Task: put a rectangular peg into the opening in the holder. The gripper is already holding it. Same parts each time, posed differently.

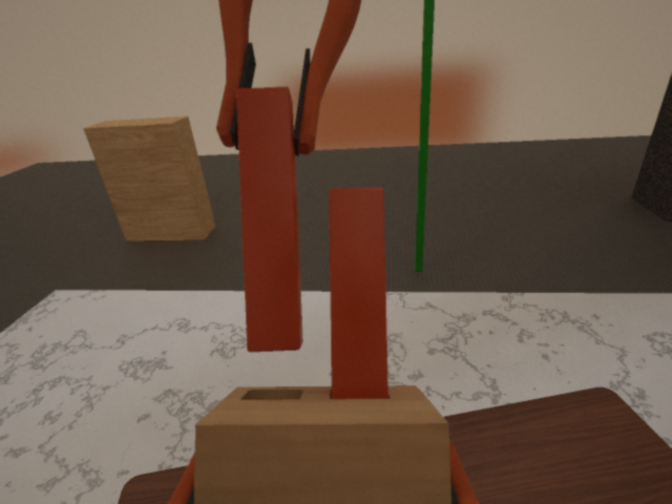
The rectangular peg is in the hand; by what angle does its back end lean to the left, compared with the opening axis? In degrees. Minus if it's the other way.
+2

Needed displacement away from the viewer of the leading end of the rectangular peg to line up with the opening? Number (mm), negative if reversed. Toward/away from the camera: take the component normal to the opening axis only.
-5
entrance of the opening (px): (273, 394)
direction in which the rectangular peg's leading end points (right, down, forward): [0.05, 1.00, -0.02]

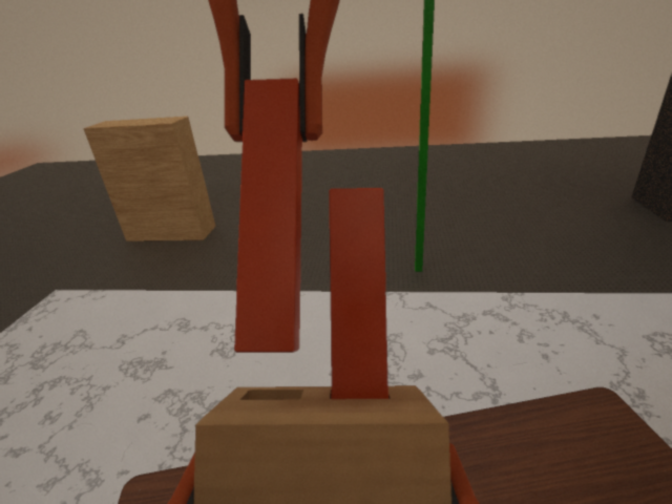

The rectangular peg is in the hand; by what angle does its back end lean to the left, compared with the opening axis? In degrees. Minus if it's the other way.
-1

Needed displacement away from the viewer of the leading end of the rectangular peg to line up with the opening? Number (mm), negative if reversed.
+7
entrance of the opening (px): (273, 394)
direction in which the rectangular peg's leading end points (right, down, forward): [0.00, 0.99, -0.17]

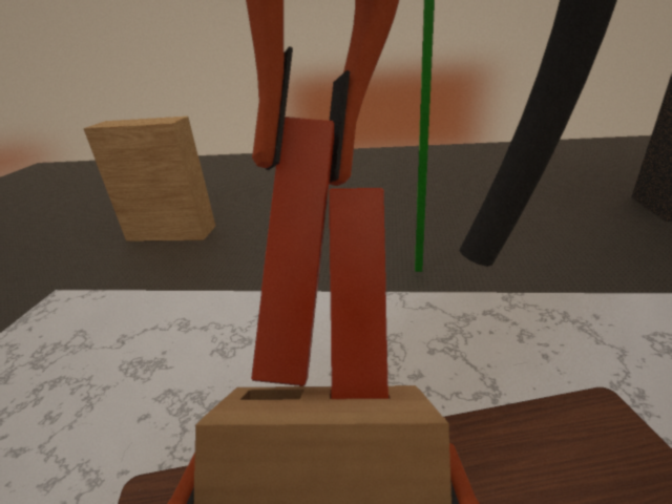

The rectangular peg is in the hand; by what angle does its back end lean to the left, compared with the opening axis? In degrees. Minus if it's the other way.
-6

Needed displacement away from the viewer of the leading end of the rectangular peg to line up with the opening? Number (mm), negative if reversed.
-2
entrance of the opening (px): (273, 394)
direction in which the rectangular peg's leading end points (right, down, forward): [-0.10, 0.99, -0.08]

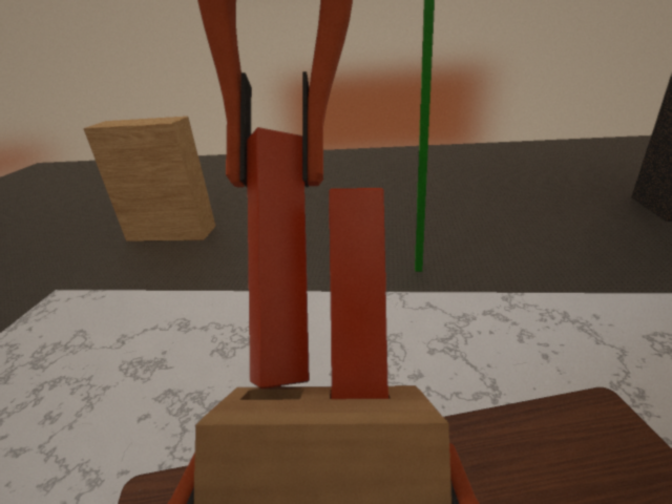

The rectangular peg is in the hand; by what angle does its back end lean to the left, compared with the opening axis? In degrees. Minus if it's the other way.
+1

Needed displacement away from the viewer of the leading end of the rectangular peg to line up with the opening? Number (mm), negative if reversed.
-6
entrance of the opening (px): (273, 394)
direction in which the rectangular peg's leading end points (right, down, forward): [0.03, 0.99, -0.10]

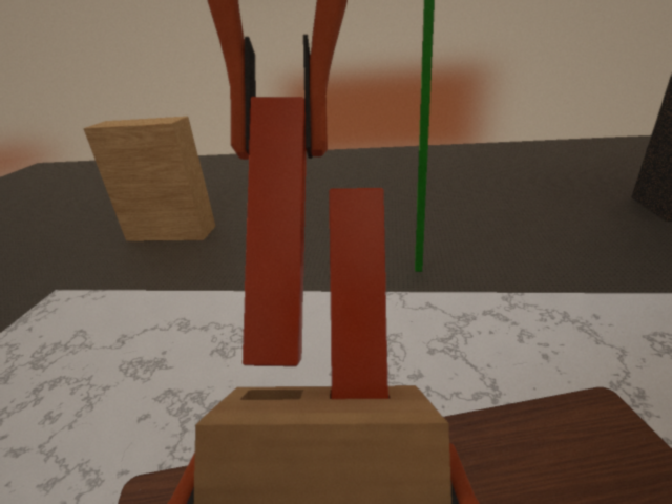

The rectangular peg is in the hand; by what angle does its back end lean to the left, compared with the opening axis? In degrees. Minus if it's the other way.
-2

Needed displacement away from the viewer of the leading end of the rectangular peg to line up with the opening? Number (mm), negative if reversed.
0
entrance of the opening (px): (273, 394)
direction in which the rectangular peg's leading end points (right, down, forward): [-0.01, 1.00, -0.08]

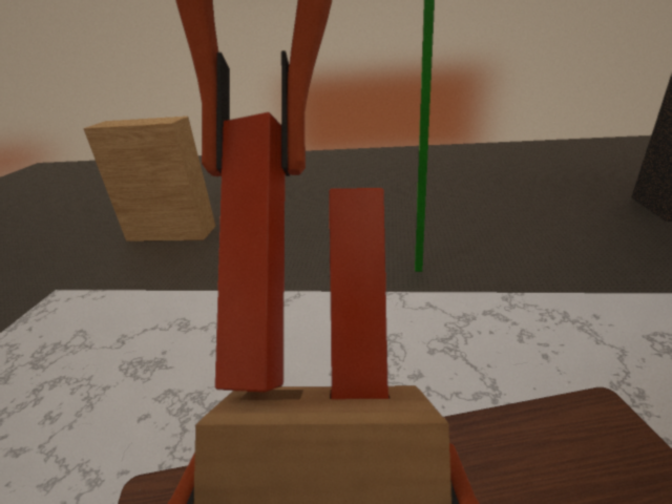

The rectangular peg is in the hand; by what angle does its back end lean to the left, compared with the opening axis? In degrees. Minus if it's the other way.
-1

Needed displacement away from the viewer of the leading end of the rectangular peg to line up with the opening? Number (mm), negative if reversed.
+4
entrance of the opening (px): (273, 394)
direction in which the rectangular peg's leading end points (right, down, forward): [0.01, 0.99, -0.16]

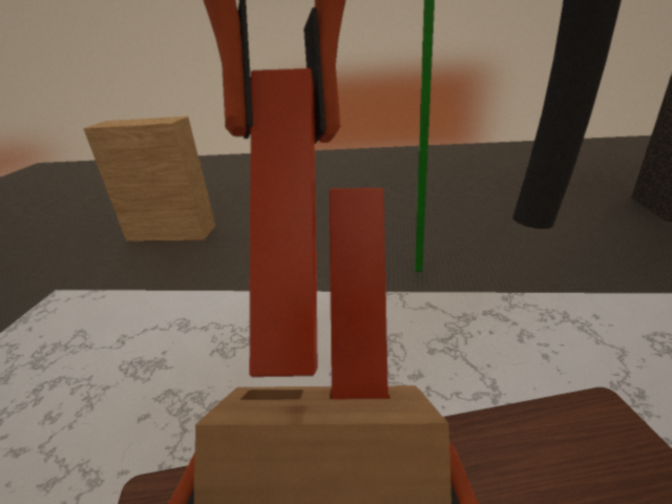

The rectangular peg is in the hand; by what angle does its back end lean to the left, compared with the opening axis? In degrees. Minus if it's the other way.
0

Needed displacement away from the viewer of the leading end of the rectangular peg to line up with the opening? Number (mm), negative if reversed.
+16
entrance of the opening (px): (273, 394)
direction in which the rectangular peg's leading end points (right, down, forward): [0.02, 0.99, -0.13]
